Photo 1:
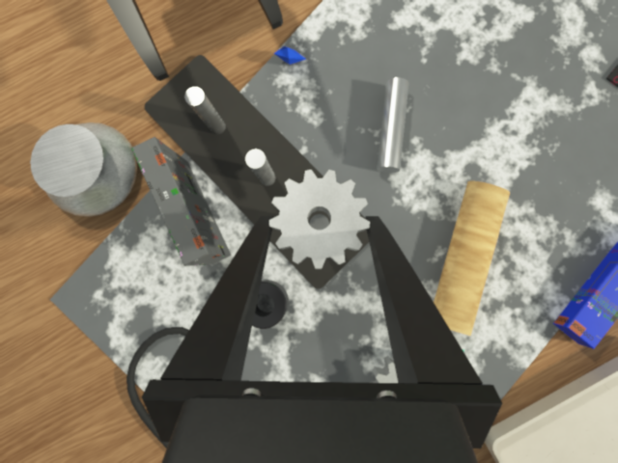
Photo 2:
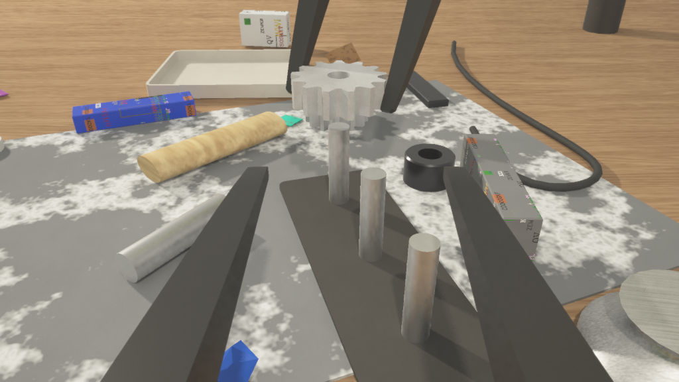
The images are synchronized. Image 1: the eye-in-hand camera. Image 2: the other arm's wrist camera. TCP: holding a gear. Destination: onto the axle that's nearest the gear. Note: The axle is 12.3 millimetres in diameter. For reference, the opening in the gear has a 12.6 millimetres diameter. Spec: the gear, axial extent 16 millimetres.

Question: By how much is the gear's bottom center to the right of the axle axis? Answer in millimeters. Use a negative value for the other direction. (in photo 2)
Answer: 0
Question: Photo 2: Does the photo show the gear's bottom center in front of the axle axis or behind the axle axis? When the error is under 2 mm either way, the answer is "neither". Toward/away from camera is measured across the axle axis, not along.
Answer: neither
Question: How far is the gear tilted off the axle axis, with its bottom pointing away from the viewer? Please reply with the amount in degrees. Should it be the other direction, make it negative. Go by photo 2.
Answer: 0
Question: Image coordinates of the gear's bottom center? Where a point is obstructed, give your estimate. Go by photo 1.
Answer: (319, 221)
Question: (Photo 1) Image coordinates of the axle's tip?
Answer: (319, 224)
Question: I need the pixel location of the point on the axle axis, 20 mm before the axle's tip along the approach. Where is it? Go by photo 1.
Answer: (319, 220)
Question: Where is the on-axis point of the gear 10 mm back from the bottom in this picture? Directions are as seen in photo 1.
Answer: (319, 219)
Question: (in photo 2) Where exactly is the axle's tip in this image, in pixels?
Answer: (338, 126)
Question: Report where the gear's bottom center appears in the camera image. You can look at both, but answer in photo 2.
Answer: (338, 102)
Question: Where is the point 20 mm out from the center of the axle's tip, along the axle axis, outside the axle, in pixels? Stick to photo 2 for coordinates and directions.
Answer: (338, 93)
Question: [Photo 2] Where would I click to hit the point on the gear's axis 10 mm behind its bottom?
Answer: (338, 85)
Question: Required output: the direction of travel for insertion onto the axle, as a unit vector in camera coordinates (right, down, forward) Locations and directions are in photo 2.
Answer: [0.00, 0.86, 0.52]
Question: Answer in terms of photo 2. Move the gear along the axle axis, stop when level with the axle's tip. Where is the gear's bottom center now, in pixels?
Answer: (338, 126)
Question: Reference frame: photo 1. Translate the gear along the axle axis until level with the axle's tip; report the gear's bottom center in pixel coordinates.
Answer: (319, 224)
